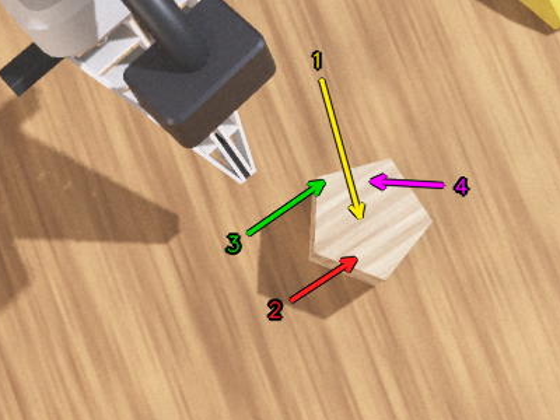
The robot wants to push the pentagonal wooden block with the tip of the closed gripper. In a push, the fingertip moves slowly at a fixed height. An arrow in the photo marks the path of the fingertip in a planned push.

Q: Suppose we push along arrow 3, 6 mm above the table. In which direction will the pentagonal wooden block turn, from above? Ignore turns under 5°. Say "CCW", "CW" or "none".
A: CW
